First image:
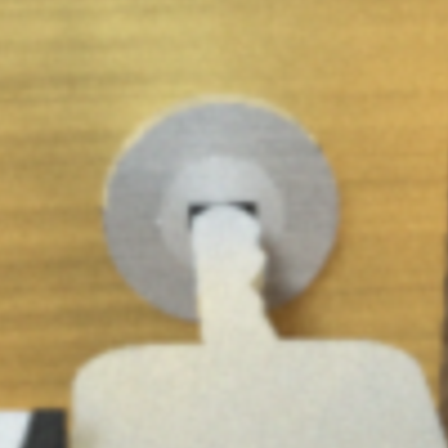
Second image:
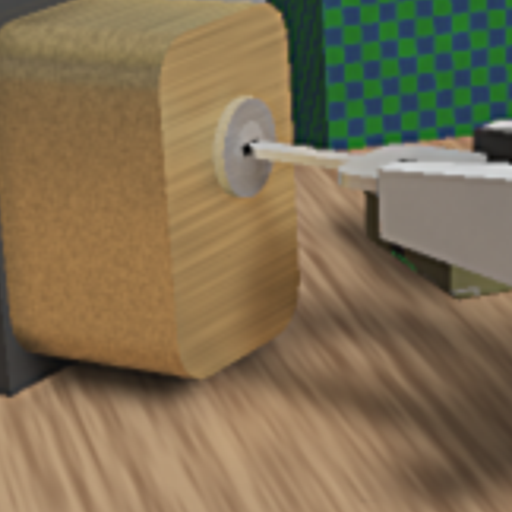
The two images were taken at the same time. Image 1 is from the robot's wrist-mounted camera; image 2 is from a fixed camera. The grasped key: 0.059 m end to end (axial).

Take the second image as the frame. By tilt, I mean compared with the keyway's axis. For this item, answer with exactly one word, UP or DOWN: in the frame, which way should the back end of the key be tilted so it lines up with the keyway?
UP
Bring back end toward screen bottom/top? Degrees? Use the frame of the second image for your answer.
Toward screen top, 2°
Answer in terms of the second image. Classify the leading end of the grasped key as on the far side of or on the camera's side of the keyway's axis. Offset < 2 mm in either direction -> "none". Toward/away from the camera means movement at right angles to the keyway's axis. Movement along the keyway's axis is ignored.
none
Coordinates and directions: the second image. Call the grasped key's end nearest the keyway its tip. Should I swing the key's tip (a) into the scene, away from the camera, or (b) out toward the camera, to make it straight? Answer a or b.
b
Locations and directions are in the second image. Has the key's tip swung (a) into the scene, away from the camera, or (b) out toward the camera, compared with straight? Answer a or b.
a
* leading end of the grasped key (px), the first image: (224, 217)
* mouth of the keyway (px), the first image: (222, 216)
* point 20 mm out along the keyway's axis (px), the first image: (247, 298)
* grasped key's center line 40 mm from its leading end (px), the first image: (252, 413)
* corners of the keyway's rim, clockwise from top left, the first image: (187, 204), (257, 201), (257, 227), (187, 230)
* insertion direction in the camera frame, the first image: [-0.16, -0.43, 0.89]
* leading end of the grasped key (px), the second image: (251, 148)
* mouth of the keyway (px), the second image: (250, 148)
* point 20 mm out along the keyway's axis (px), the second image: (323, 154)
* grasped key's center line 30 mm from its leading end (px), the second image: (357, 162)
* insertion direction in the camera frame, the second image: [-0.83, -0.15, 0.53]
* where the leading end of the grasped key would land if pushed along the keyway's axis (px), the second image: (250, 148)
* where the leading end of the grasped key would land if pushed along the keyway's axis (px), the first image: (223, 216)
